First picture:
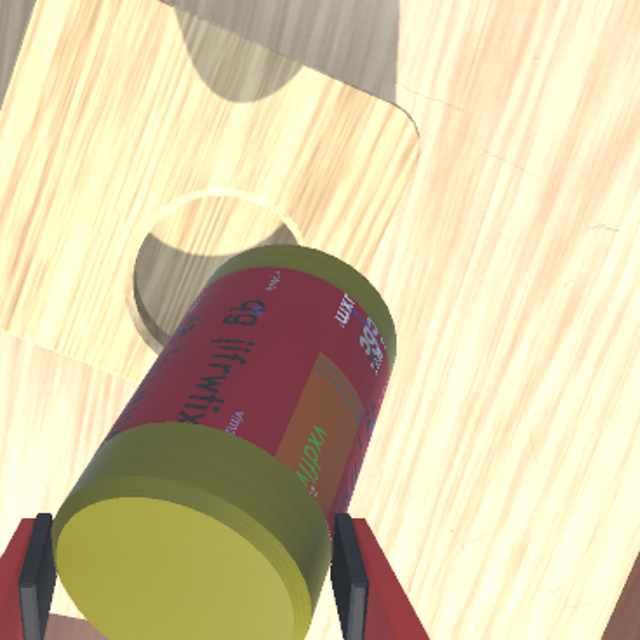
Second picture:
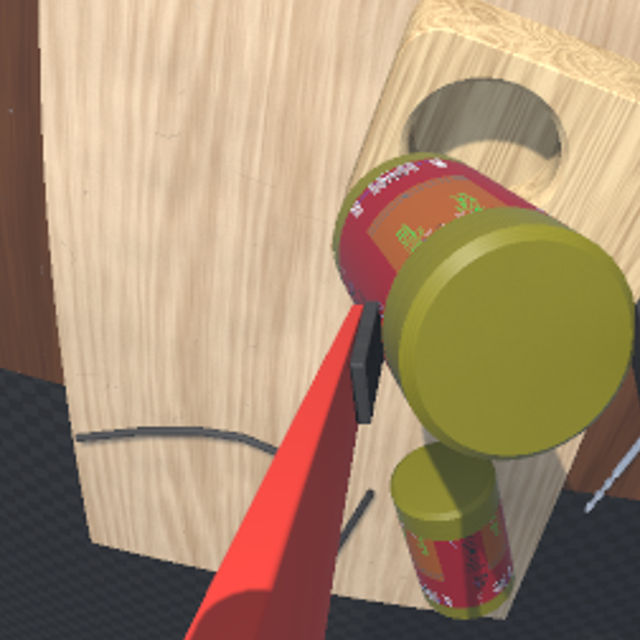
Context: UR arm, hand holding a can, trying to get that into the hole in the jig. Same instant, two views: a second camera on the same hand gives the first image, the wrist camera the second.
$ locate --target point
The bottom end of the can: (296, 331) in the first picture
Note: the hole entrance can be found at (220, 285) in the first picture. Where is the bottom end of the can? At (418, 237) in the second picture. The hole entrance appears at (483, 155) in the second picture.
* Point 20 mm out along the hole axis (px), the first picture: (222, 305)
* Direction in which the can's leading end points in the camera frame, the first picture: [0.33, -0.60, 0.73]
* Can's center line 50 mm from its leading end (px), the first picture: (219, 491)
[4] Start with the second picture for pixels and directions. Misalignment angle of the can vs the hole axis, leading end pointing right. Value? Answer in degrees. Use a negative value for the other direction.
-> -17.0
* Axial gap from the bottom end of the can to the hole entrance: 40.9 mm
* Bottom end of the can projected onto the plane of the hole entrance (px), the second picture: (431, 154)
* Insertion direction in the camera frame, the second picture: [0.00, -0.54, 0.84]
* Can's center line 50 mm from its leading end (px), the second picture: (483, 306)
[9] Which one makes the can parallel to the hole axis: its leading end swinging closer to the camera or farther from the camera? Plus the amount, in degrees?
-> Closer, 20.5 degrees
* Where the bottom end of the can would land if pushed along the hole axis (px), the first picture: (279, 287)
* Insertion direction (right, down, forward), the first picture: [0.00, -0.35, 0.94]
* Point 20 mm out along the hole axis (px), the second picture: (482, 193)
